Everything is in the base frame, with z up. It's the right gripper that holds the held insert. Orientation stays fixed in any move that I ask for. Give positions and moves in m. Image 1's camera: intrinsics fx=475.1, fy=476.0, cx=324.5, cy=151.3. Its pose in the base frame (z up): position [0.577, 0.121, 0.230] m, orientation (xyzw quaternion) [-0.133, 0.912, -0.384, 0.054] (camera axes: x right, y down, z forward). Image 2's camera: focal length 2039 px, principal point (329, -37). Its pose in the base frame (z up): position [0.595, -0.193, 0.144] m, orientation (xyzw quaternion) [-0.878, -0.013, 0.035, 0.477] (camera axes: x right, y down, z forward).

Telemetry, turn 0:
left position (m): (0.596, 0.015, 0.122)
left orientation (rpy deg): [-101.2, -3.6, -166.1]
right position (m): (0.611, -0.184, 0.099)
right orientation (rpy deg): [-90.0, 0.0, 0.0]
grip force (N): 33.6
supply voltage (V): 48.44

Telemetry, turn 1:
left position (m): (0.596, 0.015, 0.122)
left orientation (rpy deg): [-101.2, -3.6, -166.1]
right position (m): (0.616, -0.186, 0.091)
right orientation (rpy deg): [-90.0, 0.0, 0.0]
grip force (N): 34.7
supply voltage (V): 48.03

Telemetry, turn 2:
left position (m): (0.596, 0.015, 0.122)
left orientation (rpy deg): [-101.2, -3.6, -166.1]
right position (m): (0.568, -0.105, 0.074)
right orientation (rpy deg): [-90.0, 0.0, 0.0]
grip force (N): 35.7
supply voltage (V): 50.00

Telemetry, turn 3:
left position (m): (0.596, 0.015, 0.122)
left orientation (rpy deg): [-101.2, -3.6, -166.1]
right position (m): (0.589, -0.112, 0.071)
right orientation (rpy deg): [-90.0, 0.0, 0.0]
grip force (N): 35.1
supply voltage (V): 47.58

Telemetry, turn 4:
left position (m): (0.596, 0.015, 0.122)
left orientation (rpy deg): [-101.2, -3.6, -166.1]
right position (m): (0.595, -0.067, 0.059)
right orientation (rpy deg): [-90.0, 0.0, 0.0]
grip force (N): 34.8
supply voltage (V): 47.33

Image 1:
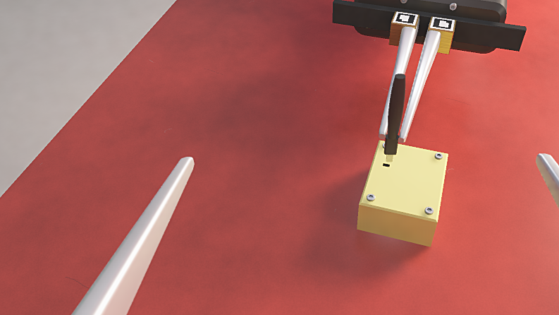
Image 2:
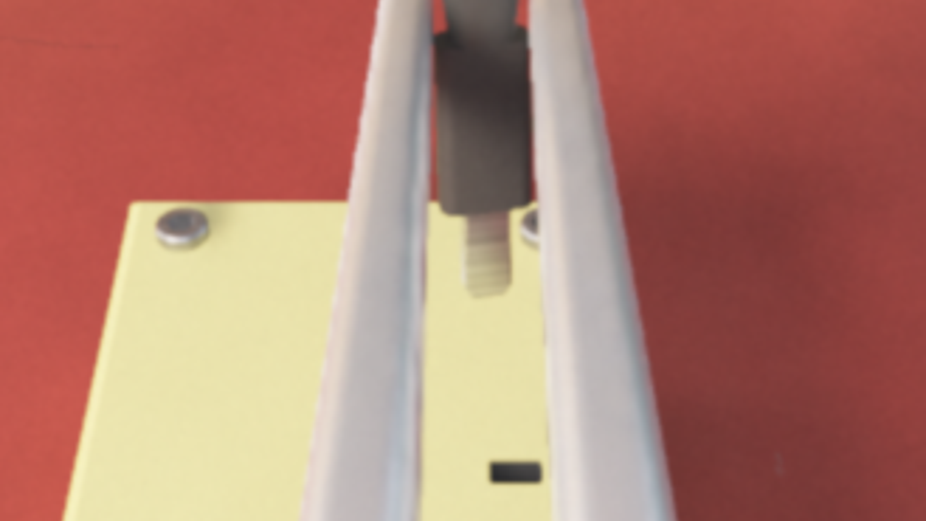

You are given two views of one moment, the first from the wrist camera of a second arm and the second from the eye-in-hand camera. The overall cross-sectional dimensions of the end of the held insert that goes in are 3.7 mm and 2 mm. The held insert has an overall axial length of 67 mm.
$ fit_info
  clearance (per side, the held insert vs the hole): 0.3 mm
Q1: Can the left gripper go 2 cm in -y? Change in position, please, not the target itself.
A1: (0.000, -0.020, 0.000)

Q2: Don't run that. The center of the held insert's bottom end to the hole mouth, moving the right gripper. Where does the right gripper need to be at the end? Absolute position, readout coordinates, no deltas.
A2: (0.597, -0.075, 0.047)
